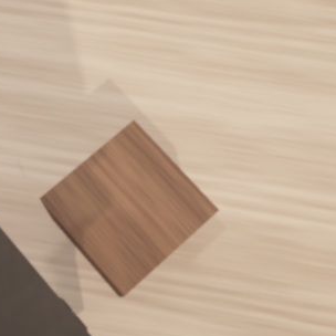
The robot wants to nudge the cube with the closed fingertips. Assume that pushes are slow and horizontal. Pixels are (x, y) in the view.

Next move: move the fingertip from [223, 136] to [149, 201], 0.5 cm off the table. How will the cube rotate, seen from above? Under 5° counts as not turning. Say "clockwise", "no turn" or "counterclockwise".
no turn
